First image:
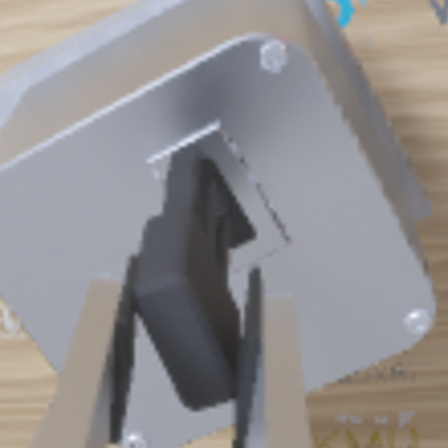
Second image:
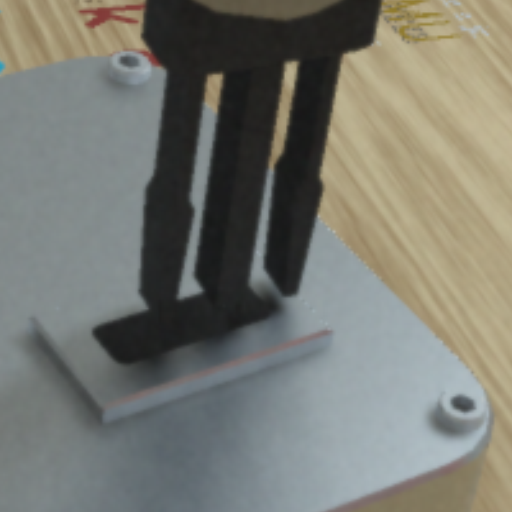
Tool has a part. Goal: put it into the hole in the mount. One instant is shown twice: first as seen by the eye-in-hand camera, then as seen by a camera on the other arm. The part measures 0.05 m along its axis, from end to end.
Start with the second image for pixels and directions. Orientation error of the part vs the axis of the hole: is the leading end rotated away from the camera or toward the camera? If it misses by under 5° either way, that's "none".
none

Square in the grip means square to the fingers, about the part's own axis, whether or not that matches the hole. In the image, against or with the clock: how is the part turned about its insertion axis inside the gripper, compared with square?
against the clock

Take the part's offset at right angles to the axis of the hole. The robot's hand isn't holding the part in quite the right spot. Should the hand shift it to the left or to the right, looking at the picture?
It should shift it to the left.

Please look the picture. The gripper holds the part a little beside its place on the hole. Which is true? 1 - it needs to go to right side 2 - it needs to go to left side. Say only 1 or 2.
2

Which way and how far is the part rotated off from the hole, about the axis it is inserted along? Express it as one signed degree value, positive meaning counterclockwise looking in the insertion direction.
-8°

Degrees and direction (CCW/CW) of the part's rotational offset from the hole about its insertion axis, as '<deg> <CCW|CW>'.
8 CW

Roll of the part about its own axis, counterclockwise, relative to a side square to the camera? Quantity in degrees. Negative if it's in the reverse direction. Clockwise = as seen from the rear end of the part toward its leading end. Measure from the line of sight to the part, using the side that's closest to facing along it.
31

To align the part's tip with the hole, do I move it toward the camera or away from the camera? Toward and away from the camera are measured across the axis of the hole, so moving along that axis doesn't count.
Toward

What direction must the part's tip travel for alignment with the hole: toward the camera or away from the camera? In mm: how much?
Toward, 3.6 mm
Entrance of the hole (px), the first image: [220, 204]
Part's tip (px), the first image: [201, 188]
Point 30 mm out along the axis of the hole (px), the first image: [215, 290]
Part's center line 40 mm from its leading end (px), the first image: [189, 309]
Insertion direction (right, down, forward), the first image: [0.11, -0.46, 0.88]
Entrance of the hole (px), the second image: [182, 322]
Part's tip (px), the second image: [218, 292]
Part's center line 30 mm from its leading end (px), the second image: [259, 34]
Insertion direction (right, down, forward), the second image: [-0.12, 0.76, 0.64]
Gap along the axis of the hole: 1.3 mm
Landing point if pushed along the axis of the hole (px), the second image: [217, 303]
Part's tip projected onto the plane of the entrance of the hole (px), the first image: [201, 185]

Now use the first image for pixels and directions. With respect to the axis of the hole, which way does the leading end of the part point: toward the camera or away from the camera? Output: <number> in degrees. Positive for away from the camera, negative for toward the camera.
0
